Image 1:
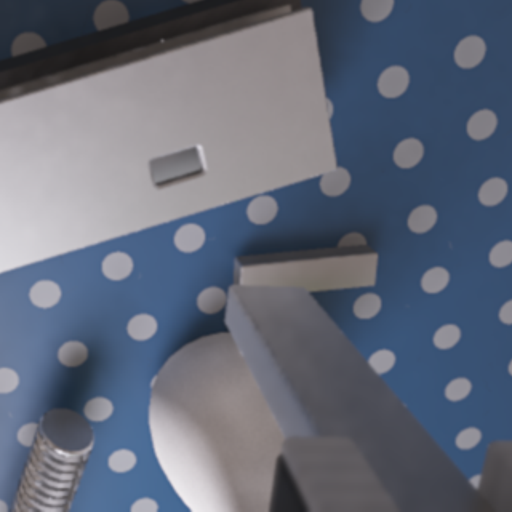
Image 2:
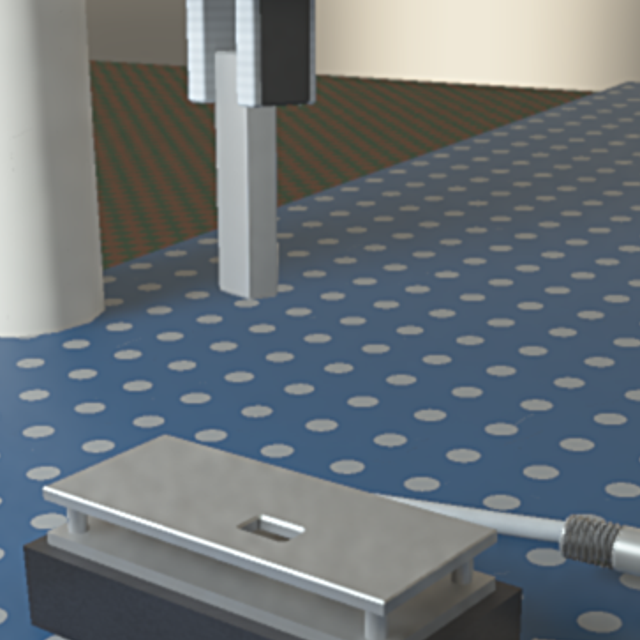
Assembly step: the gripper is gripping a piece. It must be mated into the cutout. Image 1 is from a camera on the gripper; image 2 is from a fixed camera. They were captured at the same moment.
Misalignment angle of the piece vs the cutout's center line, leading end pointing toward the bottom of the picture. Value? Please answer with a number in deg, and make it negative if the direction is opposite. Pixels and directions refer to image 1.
3.6
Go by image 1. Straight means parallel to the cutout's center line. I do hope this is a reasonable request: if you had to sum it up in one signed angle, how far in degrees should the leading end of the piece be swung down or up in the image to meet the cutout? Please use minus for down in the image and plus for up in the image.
+3.6°
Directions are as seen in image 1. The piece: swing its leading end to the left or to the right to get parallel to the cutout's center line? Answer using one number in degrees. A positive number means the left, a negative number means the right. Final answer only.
3.6
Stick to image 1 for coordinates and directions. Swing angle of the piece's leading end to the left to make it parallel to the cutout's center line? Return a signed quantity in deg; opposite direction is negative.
3.6
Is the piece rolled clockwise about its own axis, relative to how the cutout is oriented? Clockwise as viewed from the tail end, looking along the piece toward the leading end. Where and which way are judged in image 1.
yes
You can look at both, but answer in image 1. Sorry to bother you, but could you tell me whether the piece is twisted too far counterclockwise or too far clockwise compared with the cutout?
Clockwise
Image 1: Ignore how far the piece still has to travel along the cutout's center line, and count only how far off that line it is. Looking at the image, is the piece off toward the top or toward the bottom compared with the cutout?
It's off toward the bottom of the image.
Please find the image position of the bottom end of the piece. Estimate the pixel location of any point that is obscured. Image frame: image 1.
x=264, y=304
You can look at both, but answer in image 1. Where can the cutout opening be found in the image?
x=177, y=167
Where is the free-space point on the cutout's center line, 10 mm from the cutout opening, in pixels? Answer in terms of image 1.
x=188, y=181
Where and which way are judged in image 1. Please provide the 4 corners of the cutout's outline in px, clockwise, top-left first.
x=149, y=161, x=199, y=146, x=205, y=173, x=156, y=188
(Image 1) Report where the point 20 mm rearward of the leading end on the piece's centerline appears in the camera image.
x=319, y=385
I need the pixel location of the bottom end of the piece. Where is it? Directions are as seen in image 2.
x=248, y=293
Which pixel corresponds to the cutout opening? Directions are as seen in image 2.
x=270, y=528
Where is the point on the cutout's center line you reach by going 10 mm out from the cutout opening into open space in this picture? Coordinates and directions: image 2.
x=269, y=487
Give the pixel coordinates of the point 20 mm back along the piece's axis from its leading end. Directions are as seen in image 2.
x=247, y=196
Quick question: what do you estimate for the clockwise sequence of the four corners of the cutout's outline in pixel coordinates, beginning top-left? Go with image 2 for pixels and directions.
x=237, y=526, x=259, y=515, x=304, y=529, x=283, y=541
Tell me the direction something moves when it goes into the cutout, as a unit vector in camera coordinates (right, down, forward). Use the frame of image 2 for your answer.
[0.04, 0.91, 0.41]
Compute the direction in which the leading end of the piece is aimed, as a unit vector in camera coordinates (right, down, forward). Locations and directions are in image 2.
[0.02, 0.95, 0.33]
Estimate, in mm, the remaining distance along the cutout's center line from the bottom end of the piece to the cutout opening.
55 mm
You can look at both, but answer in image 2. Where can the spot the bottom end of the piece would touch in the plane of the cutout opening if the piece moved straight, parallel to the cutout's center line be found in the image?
x=256, y=533
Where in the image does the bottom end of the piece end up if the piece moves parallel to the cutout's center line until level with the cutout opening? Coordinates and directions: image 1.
x=177, y=181
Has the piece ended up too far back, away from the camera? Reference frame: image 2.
No
